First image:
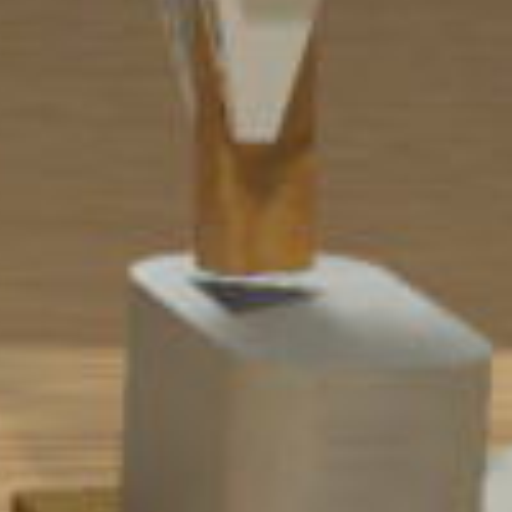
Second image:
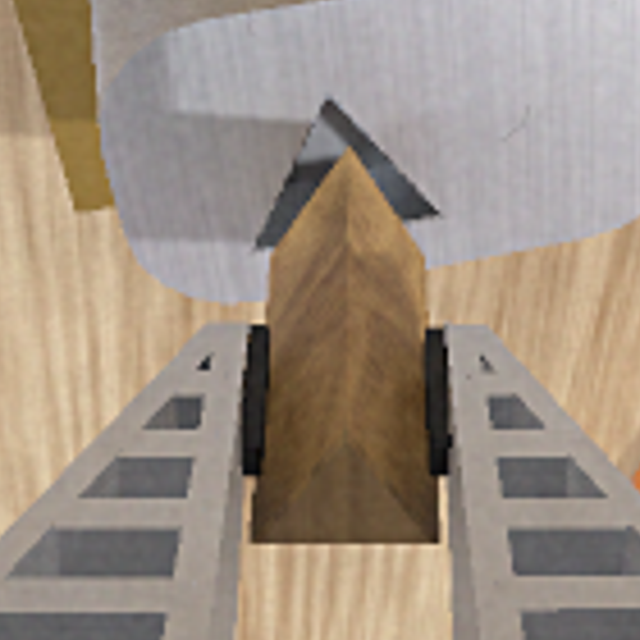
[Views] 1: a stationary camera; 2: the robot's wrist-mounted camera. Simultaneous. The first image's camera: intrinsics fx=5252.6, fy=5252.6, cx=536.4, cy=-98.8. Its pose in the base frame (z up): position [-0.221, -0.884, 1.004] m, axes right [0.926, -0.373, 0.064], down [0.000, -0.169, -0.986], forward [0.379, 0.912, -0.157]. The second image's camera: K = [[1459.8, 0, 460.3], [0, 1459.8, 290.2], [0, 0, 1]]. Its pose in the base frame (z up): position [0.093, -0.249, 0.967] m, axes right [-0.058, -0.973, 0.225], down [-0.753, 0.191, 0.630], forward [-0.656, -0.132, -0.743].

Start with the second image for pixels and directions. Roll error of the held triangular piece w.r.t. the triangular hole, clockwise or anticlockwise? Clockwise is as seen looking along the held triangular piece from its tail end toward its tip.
clockwise

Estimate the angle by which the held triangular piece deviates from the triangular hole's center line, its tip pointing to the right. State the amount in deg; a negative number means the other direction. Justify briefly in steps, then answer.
Tip at (348, 218)
30 mm back along its center line: (346, 428)
If it were straight, that would be at (405, 421)
The difference has a component of 58.9 px to the left
At about 11.46 px/mm, that's 58.9 / 11.46 = 5.1 mm
Its tail end leans asin(5.1 / 30) = 10° that way, so its tip points to the right
So: +10

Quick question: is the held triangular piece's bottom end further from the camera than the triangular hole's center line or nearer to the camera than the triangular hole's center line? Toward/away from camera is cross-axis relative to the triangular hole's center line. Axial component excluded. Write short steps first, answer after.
The second image: tip at (348, 218), triangular hole at (341, 191)
The first image: tip at (242, 273), triangular hole at (252, 294)
Let g be the gap along the axis, d the offset away from the second image's camera, and s the offset to the right in the second image
s ≈ -0.1 mm
In the second image it looks 2.9 mm out along the axis: 0.6 g + 0.8 d = 2.9
In the first image it looks 2.7 mm out along the axis: 0.97 g - 0.1 d - 0.21 s = 2.7
Solving: g = 2.9 mm, d = 1.4 mm
So: further
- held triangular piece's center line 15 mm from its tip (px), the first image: (243, 156)
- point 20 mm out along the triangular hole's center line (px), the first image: (260, 143)
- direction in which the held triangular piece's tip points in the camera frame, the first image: [0.00, 1.00, -0.01]
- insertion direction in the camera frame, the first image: [-0.06, 0.99, 0.16]
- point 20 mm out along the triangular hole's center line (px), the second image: (376, 314)
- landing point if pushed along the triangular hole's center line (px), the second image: (343, 201)
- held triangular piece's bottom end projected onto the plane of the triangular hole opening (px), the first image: (241, 294)
